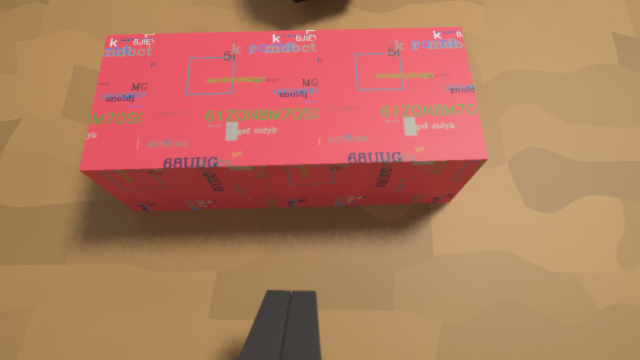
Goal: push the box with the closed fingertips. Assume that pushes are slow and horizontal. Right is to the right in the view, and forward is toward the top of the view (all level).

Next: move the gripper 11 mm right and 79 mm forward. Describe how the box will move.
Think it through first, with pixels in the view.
The push goes from (291, 302) to (322, 108).
In the view, it goes mostly up.
The center of mass is at (289, 124). Projected to the push's height, it's at (286, 106).
The push's line passes right of the center of mass.
Pushing up, right of the center of mass, turns it counterclockwise.
Answer: It slides, and turns counterclockwise by about 15° (seen from above).
